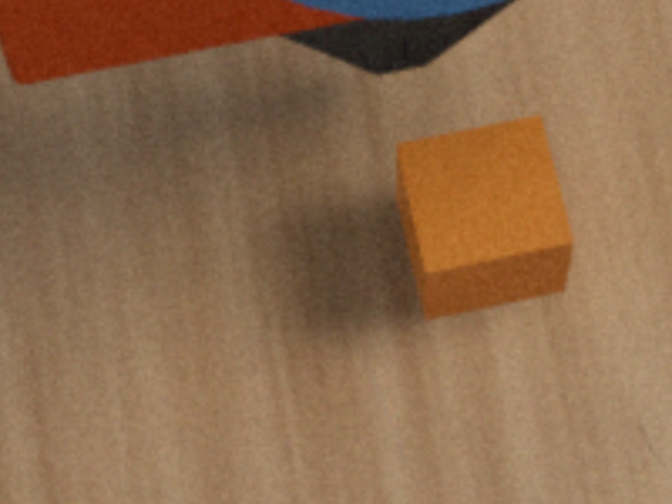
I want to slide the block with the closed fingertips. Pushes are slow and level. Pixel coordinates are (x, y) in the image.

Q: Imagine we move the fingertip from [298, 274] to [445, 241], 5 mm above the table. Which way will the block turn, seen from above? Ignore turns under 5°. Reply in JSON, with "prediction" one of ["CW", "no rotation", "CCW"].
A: {"prediction": "no rotation"}
